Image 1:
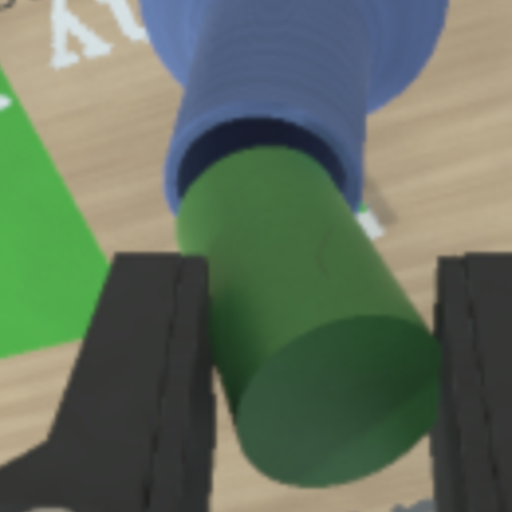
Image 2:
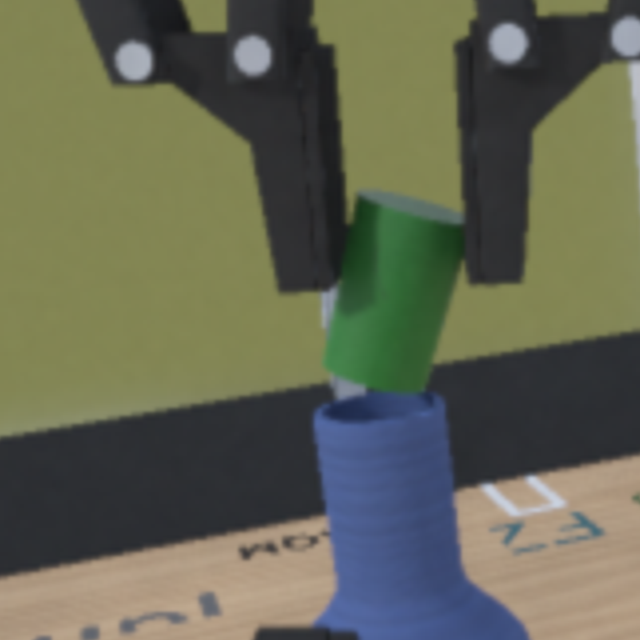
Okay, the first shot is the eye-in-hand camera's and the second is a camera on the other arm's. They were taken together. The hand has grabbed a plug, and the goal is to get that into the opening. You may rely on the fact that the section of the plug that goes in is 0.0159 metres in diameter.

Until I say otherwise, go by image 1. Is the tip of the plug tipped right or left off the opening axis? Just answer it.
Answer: left

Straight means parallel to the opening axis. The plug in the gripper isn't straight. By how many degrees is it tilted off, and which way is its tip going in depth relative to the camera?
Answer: 4°, tip away from the camera

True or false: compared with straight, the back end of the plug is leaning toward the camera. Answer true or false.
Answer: true

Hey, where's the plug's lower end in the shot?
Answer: (256, 218)

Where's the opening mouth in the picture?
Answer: (262, 189)

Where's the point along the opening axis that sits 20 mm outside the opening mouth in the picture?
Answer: (239, 335)

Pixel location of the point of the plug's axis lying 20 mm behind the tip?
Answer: (326, 364)

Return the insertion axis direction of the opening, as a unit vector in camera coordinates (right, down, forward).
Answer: [0.08, -0.51, 0.85]

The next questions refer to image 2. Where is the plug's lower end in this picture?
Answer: (374, 375)

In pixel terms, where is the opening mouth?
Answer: (378, 406)

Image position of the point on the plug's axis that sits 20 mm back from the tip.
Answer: (408, 238)

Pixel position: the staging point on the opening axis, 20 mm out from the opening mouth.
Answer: (360, 266)

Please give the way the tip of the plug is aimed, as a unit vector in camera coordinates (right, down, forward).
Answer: [-0.26, 0.93, 0.27]

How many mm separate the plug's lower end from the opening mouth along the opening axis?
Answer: 4.5 mm

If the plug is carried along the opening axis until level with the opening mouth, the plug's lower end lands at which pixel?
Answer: (377, 406)

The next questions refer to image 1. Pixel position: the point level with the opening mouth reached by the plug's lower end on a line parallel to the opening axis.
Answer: (261, 188)
